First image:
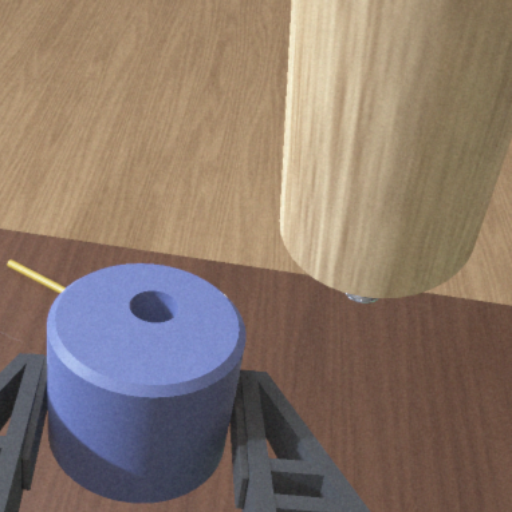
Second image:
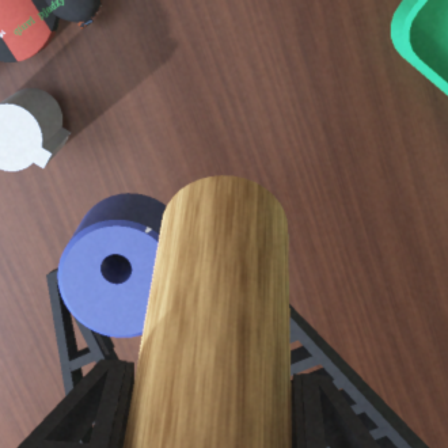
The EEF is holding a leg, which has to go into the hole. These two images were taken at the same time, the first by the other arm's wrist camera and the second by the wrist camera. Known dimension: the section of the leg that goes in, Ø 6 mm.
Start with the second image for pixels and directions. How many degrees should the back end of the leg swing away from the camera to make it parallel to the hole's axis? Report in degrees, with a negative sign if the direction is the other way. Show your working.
If it were straight, the leg would be seen about 15° from end-on
It's seen about 32° from end-on
Its back end leans 32 - 15 = 17° away from the camera, so its leading end points toward the camera
Answer: -17

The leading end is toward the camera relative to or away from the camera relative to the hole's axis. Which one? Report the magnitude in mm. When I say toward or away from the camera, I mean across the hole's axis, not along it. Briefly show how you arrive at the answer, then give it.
The second image: leading end at (227, 191), hole at (116, 269)
The first image: leading end at (363, 288), hole at (153, 306)
Let g be the gap along the axis, d the offset away from the second image's camera, and s the offset to the right in the second image
s ≈ 19.3 mm
In the second image it looks -24.3 mm out along the axis: 0.36 g + 0.92 d - 0.13 s = -24.3
In the first image it looks 5.8 mm out along the axis: 0.76 g - 0.49 d - 0.41 s = 5.8
Solving: g = 2.2 mm, d = -24.6 mm
Answer: toward, 24.6 mm
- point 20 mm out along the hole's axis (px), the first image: (165, 191)
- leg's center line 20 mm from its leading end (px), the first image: (381, 196)
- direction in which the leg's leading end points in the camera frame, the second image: [0.11, -0.65, 0.76]
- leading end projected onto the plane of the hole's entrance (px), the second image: (227, 188)
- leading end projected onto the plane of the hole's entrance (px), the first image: (360, 299)
